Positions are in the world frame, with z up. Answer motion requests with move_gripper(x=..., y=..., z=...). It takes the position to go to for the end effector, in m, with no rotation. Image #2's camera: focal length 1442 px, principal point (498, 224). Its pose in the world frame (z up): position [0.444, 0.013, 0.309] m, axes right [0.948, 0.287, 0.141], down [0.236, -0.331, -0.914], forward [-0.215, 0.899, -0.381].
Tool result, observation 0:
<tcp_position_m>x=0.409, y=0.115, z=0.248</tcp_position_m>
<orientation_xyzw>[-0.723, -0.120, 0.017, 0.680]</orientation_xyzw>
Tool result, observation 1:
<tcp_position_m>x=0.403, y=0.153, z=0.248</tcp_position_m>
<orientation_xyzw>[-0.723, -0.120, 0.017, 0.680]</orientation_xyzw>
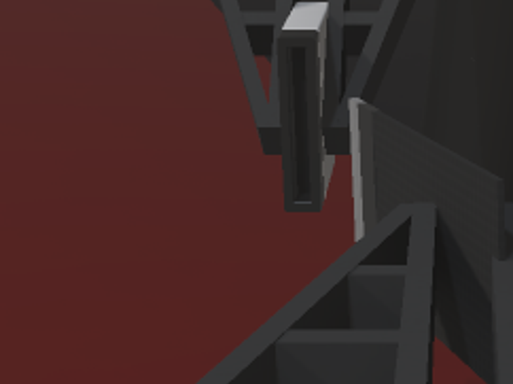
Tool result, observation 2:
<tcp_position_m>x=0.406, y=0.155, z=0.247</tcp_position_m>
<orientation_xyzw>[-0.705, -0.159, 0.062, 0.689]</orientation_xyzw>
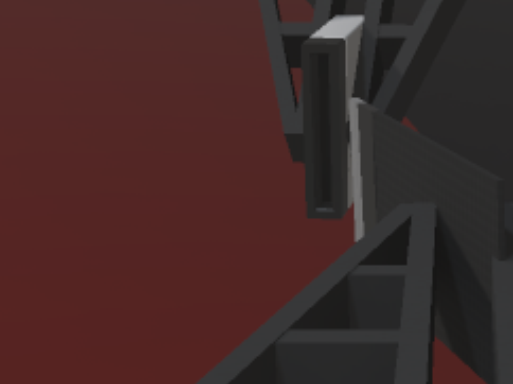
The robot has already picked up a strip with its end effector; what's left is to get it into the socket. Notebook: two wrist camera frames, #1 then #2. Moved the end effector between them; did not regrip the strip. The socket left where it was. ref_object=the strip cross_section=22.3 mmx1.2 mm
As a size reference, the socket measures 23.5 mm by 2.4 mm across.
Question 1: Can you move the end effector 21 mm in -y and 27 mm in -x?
move_gripper(x=0.379, y=0.134, z=0.247)
